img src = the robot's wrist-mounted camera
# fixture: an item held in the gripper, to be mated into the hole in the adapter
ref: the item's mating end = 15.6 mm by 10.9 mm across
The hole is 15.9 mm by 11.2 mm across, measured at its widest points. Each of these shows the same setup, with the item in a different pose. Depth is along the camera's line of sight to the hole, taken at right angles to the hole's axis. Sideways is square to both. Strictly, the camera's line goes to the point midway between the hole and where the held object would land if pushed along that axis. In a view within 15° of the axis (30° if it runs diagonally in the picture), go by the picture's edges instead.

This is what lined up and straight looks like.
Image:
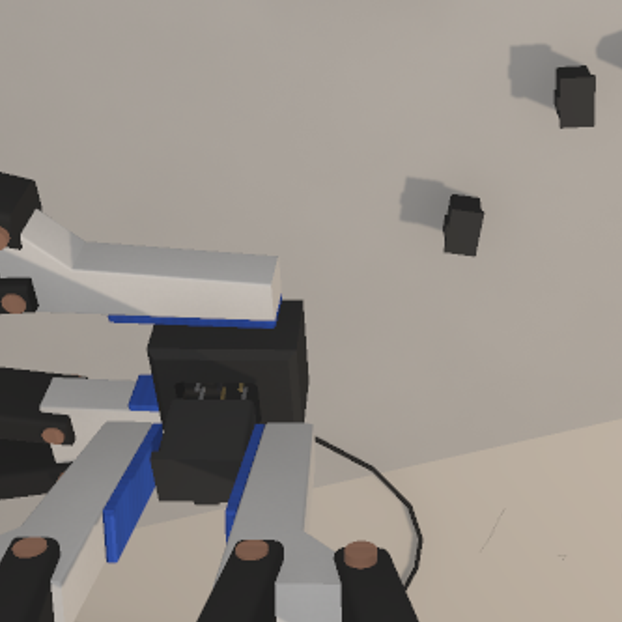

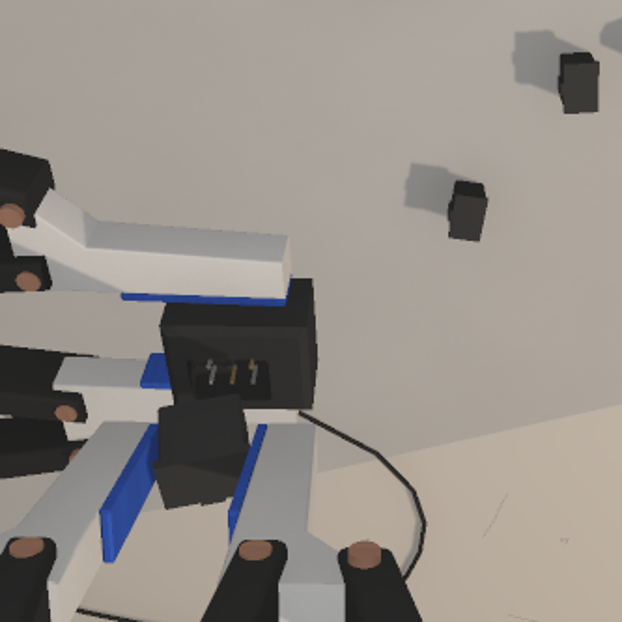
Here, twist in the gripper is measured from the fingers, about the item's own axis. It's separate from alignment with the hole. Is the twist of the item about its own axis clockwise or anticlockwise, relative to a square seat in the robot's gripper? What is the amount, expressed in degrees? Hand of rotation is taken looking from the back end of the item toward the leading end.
3.1 deg anticlockwise
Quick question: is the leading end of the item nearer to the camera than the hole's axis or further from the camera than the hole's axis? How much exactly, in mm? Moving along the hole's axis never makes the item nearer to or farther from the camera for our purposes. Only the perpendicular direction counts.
2.2 mm further

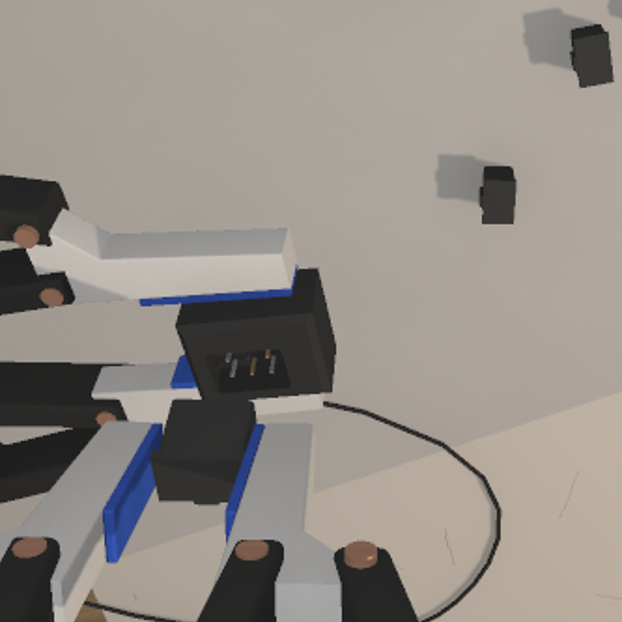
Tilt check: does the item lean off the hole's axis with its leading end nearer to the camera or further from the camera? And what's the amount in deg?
0.1 deg nearer
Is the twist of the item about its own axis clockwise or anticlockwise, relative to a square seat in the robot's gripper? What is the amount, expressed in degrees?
0.0 deg
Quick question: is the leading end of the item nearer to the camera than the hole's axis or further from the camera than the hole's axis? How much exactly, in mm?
3.2 mm nearer

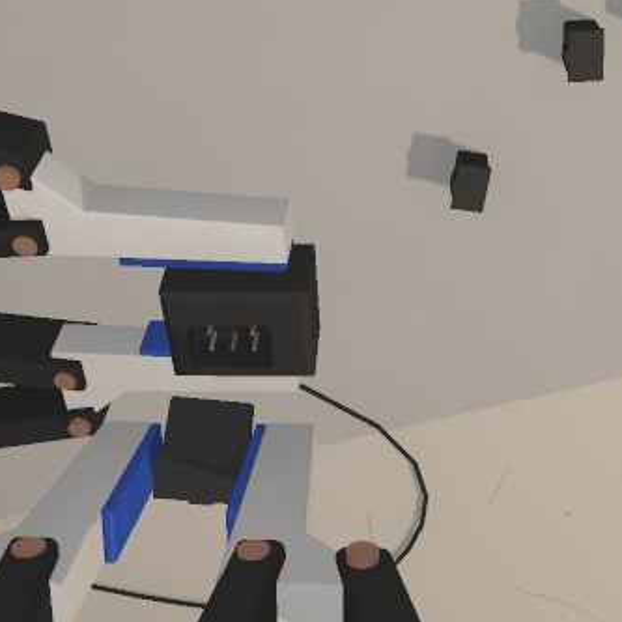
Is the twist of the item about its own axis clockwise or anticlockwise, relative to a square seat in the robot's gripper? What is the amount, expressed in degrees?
10.8 deg clockwise
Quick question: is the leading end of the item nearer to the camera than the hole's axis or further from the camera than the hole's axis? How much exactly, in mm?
8.8 mm further

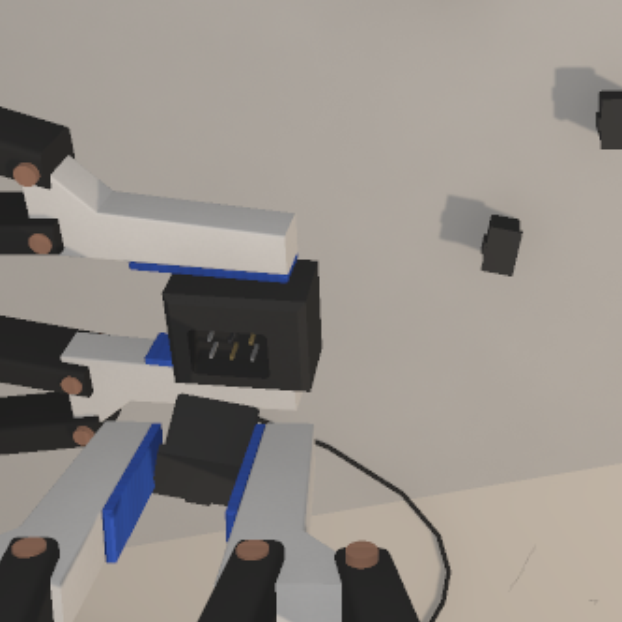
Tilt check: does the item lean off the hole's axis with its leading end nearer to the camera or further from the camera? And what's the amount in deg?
2.4 deg nearer
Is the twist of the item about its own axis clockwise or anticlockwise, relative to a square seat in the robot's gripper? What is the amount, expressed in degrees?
14.2 deg clockwise
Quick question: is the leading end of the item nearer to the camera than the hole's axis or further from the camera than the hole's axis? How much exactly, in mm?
5.4 mm further

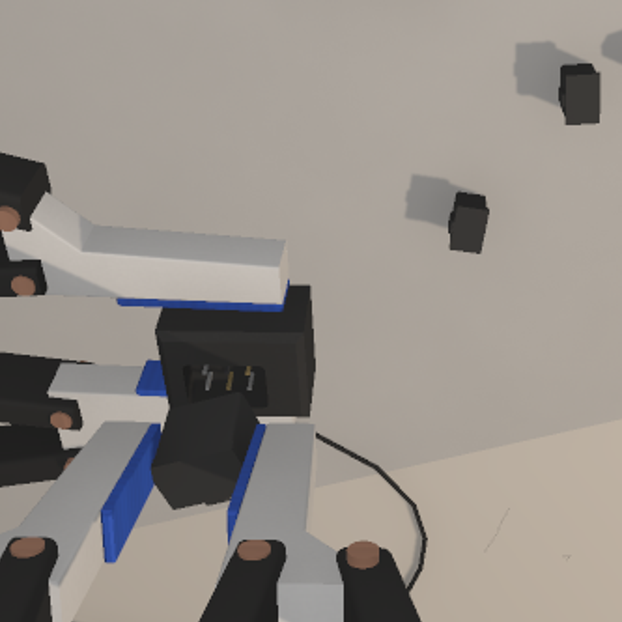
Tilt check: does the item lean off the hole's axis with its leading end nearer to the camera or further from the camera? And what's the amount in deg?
0.6 deg further
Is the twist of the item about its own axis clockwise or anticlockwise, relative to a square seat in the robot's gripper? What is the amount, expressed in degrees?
19.2 deg anticlockwise
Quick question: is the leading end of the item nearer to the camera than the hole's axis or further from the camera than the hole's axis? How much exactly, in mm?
2.4 mm further

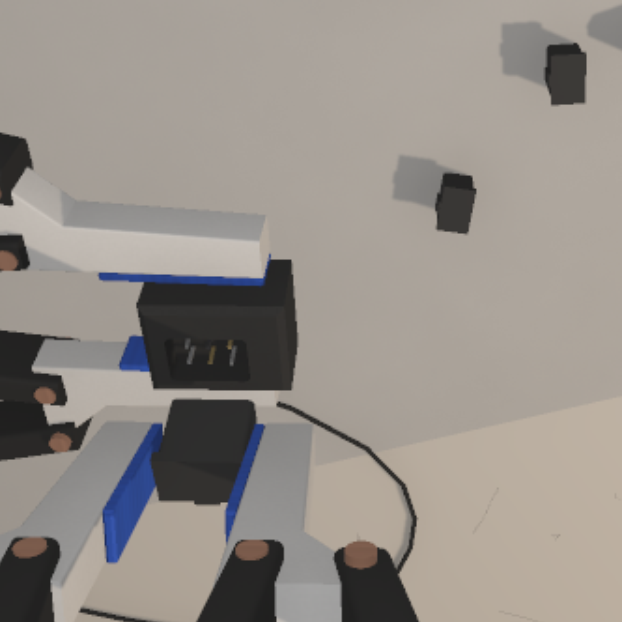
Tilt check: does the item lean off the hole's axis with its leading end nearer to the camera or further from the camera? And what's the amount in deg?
2.2 deg nearer
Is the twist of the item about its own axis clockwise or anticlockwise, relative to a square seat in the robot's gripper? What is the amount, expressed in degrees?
0.0 deg
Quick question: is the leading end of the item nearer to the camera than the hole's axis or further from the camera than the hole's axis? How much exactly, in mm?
3.7 mm further
